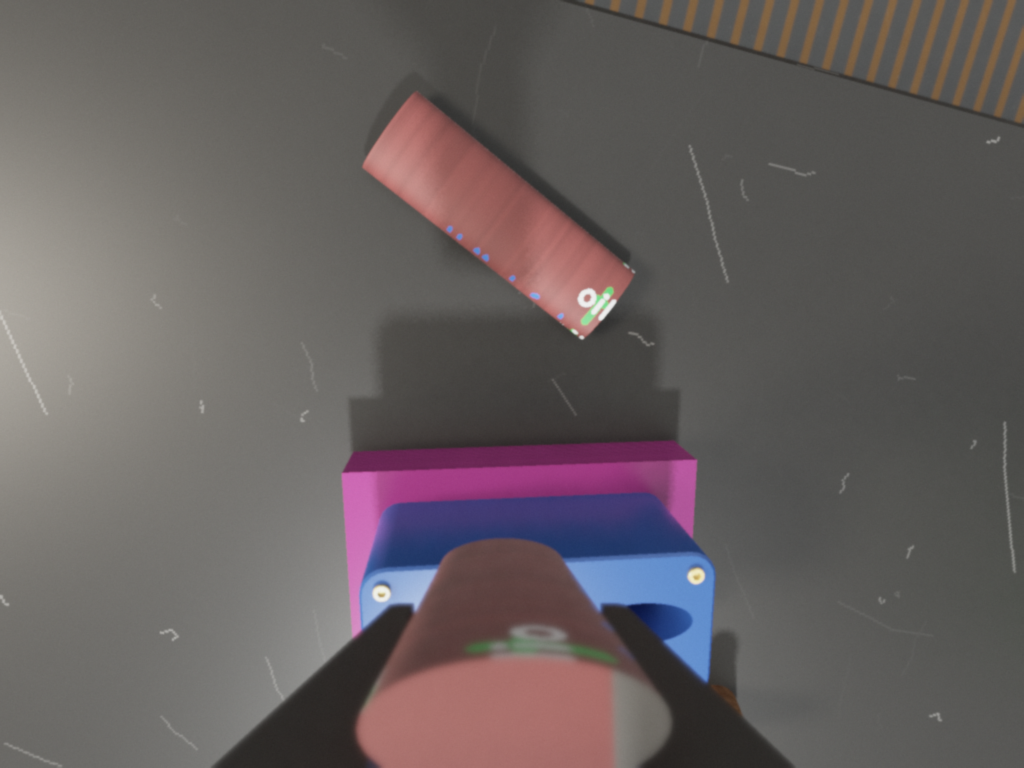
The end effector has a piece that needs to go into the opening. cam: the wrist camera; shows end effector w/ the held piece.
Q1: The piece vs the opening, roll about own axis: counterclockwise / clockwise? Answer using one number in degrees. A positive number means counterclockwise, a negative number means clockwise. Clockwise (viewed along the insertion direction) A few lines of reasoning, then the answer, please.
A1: Across its tip, its midline runs from (442, 565) to (561, 562)
Matched to the opening, that would run from (442, 566) to (561, 561)
So it's rolled about 1° clockwise
Answer: -1
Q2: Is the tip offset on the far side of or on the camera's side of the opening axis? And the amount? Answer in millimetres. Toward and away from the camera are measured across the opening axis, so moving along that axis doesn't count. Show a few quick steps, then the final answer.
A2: Tip at (502, 563), opening at (640, 624)
Gap along the axis ≈ 11.3 mm
Pushed straight in, it lands at (498, 540)
Its miss has a component of 127.2 px towards the camera
Scale that way ≈ 3.8 px/mm
Offset = 127.2 / 3.8 = 33.5 mm
Answer: Camera's side, 33.5 mm
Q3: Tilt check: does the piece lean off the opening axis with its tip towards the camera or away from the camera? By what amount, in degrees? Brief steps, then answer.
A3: If it were straight, the piece would be seen about 28° from end-on
It's seen about 9° from end-on
Its back end leans 28 - 9 = 19° towards the camera, so its tip points away from the camera
Answer: Away, 19 deg
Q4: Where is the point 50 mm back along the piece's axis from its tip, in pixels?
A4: (507, 626)
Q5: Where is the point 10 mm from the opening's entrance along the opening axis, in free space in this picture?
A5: (653, 649)
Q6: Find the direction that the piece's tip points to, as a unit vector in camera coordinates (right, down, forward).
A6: [-0.04, 0.13, 0.99]
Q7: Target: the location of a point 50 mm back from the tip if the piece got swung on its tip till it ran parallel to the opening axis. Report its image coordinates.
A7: (530, 746)
